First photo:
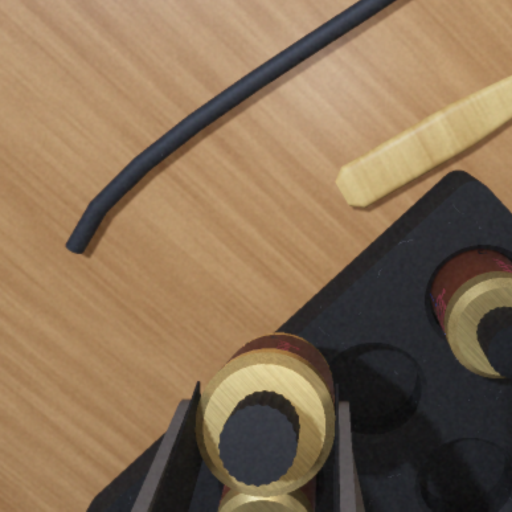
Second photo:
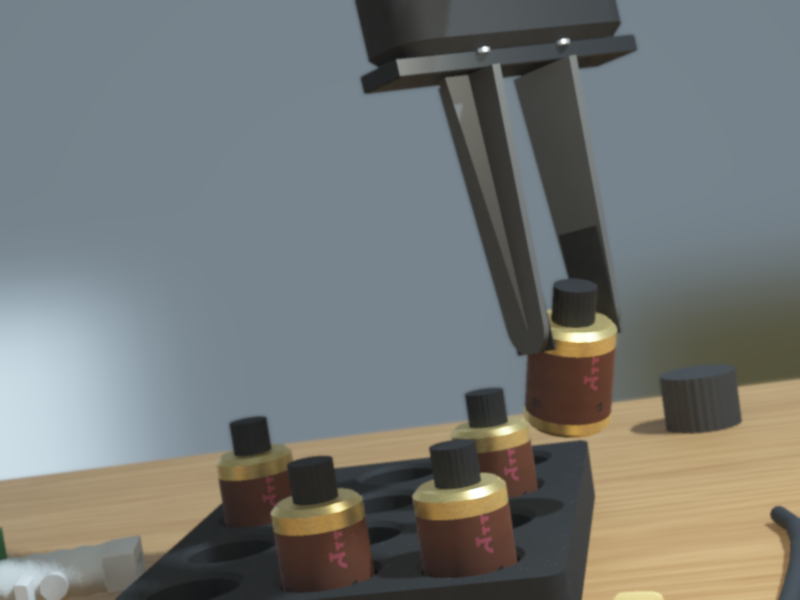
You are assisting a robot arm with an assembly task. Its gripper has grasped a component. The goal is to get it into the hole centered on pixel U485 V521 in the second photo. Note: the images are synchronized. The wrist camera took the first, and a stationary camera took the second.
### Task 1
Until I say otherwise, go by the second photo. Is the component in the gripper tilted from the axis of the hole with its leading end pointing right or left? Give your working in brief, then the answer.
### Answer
Leading end at (566, 422)
30 mm back along its center line: (571, 338)
If it were straight, that would be at (554, 334)
The difference has a component of 16.1 px right
At about 3.06 px/mm, that's 16.1 / 3.06 = 5.3 mm
Its back end leans asin(5.3 / 30) = 10° that way, so its leading end points left
So: Left
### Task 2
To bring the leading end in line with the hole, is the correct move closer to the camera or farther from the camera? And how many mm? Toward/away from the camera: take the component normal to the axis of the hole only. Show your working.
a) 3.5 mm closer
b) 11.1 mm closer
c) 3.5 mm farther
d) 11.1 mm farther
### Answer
The second photo: leading end at (566, 422), hole at (485, 521)
The first photo: leading end at (278, 387), hole at (373, 393)
Let g be the gap along the axis, d the offset away from the second photo's camera, and s the offset to the right in the second photo
s ≈ 31.6 mm
In the second photo it looks 28.1 mm out along the axis: 0.97 g + 0.25 d - 0.01 s = 28.1
In the first photo it looks -24.1 mm across the axis (right is positive): -0.74 d - 0.68 s = -24.1
Solving: g = 28.4 mm, d = 3.5 mm
So: a
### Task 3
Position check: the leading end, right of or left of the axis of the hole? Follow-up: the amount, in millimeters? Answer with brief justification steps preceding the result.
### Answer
Leading end at (566, 422), hole at (485, 521)
Gap along the axis ≈ 28.4 mm
Pushed straight in, it lands at (578, 505)
Its miss has a component of 94.9 px right
Scale that way ≈ 3.0 px/mm
Offset = 94.9 / 3.0 = 31.6 mm
So: 31.6 mm right
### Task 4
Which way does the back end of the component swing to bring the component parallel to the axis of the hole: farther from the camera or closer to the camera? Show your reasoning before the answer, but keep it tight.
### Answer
If it were straight, the component would be seen about 79° from end-on
It's seen about 66° from end-on
Its back end leans 79 - 66 = 13° closer to the camera, so its leading end points farther from the camera
So: Farther
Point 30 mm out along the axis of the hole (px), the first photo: (380, 452)
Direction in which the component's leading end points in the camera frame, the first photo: [-0.02, 0.10, 0.99]
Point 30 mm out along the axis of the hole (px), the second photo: (472, 433)
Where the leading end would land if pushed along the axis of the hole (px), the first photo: (286, 341)
